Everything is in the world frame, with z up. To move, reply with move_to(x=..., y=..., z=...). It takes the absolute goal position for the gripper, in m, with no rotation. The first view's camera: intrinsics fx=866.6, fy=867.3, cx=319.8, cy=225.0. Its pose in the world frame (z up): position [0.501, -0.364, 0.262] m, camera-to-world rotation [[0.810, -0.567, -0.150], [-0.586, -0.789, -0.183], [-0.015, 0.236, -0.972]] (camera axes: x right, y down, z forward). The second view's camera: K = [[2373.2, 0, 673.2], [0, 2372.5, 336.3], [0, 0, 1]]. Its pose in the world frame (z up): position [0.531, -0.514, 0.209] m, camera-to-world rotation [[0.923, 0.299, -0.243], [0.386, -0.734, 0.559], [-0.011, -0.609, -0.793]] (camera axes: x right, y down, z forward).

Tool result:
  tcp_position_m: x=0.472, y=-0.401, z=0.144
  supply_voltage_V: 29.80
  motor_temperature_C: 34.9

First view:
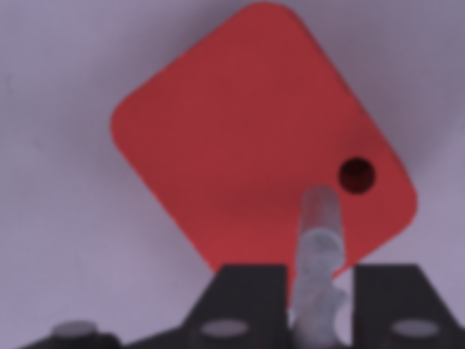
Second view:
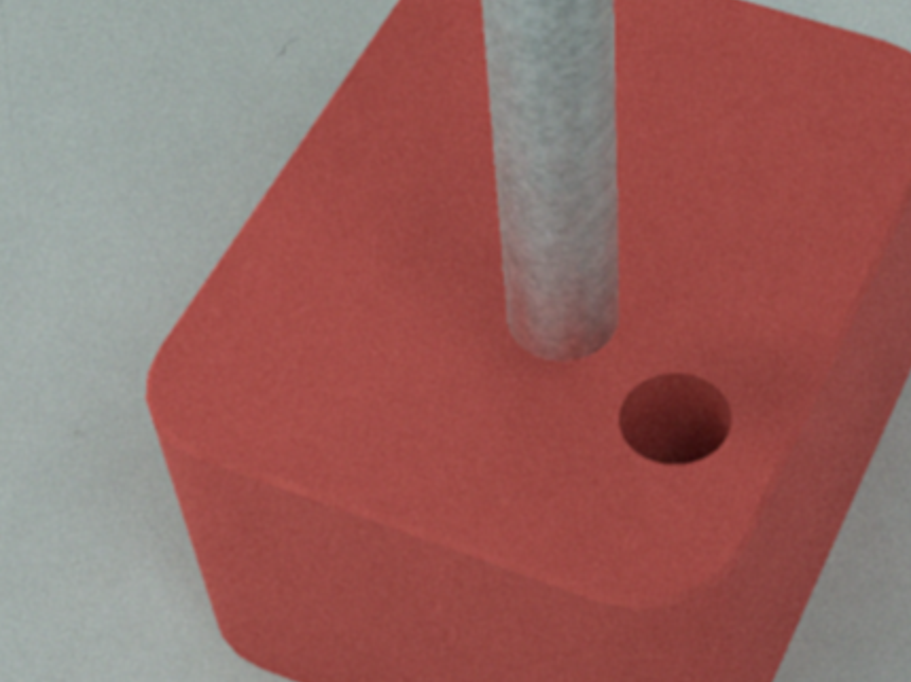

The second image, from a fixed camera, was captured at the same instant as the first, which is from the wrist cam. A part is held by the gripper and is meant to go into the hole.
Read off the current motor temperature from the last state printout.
34.9 C
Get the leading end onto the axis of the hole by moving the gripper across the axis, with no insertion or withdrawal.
move_to(x=0.483, y=-0.402, z=0.144)
